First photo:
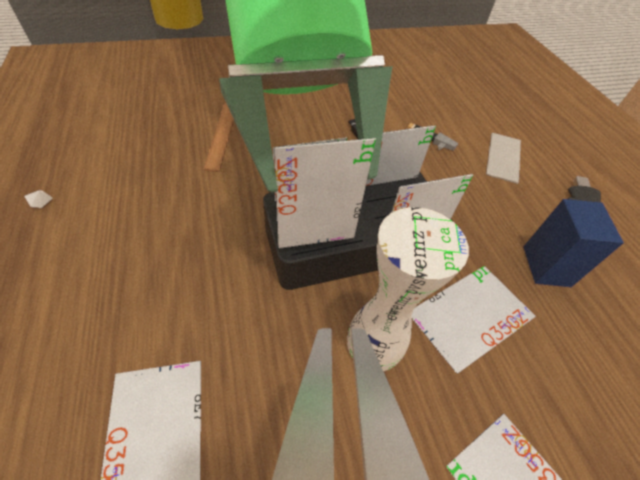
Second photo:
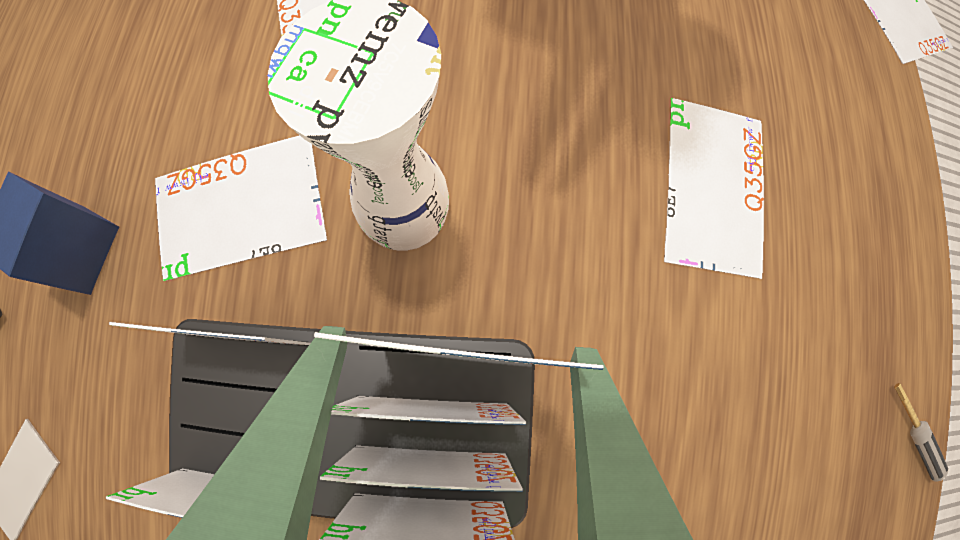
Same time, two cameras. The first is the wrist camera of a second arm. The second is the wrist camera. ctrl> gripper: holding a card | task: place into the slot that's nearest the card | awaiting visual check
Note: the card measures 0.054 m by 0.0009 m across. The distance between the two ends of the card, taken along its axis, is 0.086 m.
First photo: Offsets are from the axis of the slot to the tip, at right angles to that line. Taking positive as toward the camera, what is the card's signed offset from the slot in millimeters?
+2.6 mm
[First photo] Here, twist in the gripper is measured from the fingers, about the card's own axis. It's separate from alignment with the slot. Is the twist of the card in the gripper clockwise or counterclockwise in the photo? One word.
clockwise
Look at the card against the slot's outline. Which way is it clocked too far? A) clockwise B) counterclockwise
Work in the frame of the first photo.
A
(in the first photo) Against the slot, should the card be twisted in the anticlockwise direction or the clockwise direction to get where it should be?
anticlockwise
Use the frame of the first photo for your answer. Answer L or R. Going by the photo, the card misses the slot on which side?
L
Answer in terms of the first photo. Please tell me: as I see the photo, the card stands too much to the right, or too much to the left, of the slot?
Too much to the left
